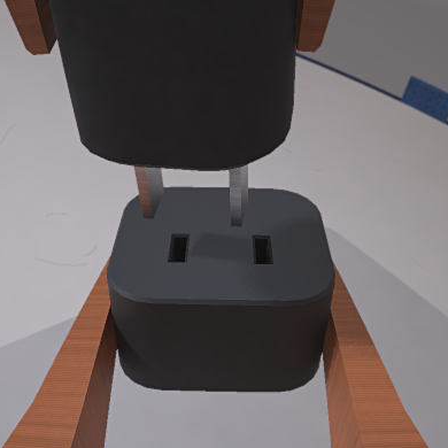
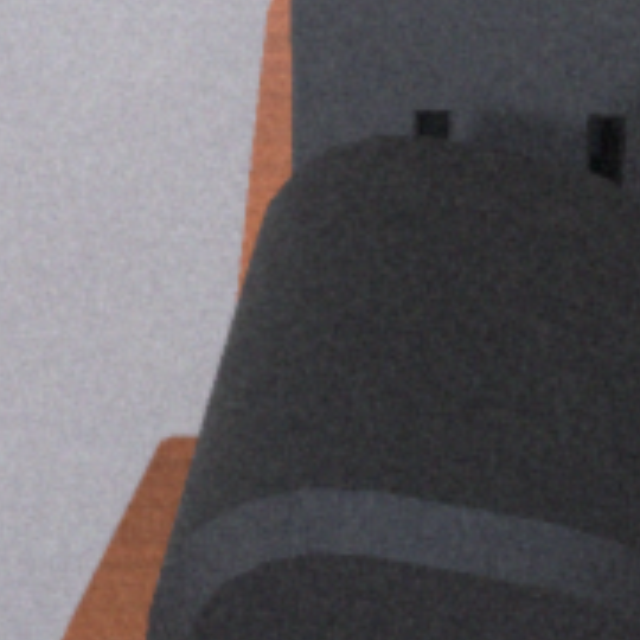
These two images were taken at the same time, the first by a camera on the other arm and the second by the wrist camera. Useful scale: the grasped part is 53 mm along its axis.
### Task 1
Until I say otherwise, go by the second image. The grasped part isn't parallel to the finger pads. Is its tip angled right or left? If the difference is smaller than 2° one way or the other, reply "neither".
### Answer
Right

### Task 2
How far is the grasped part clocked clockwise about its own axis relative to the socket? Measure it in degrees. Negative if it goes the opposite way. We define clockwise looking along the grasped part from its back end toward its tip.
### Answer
10

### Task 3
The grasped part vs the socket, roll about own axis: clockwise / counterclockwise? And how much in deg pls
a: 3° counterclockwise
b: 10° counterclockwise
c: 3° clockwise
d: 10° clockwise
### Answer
d

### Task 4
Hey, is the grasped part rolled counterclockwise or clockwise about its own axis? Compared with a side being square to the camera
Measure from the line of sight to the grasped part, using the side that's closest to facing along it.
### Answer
Clockwise

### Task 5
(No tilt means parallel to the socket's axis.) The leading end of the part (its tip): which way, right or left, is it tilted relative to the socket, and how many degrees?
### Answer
Right, 4°

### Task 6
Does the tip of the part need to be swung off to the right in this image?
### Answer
No.

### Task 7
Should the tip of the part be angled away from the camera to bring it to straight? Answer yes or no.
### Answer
yes

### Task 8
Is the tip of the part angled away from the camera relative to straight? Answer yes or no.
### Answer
no

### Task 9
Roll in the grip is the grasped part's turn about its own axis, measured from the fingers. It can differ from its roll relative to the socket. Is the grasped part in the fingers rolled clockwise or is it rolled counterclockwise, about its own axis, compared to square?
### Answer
Clockwise
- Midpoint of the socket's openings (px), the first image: [220, 248]
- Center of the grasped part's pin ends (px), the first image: [196, 209]
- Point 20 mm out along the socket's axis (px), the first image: [222, 126]
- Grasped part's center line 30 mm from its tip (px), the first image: [178, 15]
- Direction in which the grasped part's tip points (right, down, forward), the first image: [0.04, 0.61, 0.79]
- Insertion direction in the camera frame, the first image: [-0.01, 0.75, 0.66]
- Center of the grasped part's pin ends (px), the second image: [470, 189]
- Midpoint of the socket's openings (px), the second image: [518, 162]
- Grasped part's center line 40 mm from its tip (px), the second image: [436, 549]
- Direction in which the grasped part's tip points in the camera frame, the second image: [0.06, -0.65, 0.75]
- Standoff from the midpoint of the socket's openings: 6.9 mm
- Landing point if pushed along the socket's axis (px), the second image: [469, 163]
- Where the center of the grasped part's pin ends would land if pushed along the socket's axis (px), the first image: [196, 248]
